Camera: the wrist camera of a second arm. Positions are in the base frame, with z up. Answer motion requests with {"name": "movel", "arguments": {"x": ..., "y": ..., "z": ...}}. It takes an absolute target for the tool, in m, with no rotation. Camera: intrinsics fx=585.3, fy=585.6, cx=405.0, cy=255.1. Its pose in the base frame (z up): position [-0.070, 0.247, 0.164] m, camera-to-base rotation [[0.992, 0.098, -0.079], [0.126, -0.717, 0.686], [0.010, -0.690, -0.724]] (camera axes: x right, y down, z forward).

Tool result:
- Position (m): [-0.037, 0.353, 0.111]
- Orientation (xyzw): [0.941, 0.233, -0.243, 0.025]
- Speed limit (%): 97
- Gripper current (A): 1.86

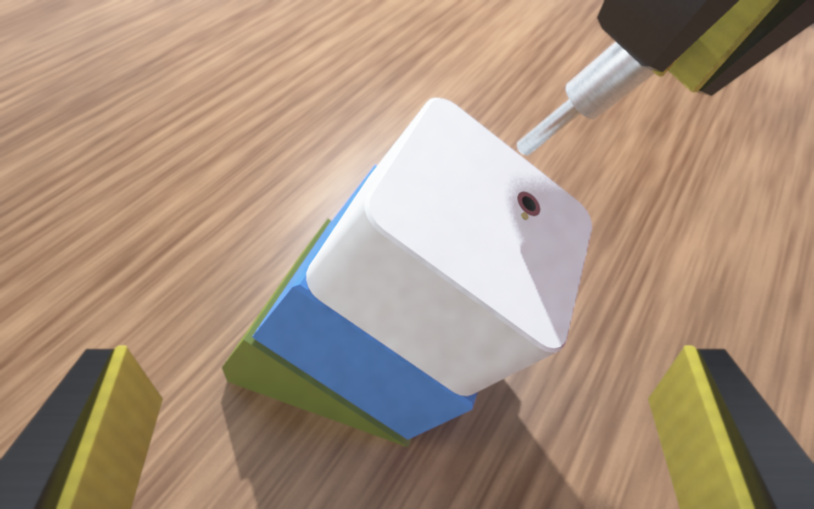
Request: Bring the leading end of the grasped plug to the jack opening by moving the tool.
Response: {"name": "movel", "arguments": {"x": -0.033, "y": 0.351, "z": 0.096}}
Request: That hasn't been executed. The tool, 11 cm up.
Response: {"name": "movel", "arguments": {"x": -0.037, "y": 0.353, "z": 0.221}}
